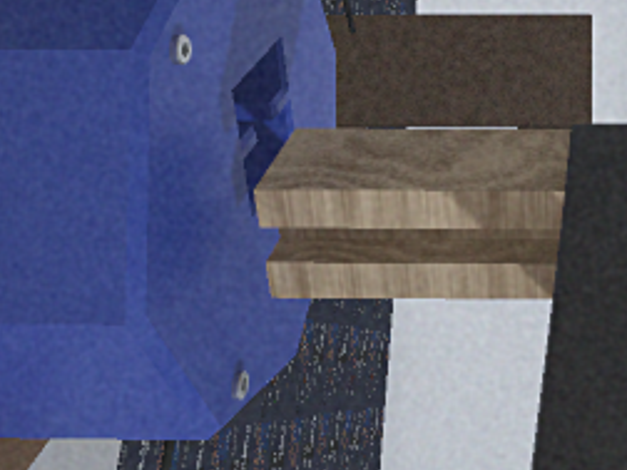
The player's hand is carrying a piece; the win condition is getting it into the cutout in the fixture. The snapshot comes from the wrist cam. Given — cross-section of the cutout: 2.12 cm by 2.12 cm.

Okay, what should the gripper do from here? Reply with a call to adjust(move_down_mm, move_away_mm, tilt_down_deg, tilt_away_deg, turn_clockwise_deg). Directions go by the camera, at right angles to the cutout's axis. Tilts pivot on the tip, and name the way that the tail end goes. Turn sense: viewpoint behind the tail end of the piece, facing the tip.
adjust(-14.0, 11.5, 0, 0, 1)
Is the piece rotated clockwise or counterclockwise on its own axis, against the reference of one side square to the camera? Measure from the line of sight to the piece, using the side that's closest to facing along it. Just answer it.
Counterclockwise
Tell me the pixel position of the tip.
x=283, y=209
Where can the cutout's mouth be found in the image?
x=267, y=122
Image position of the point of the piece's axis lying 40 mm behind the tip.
x=540, y=211
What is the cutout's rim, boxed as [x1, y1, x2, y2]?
[236, 47, 294, 202]
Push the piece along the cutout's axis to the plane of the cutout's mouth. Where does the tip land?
x=235, y=209
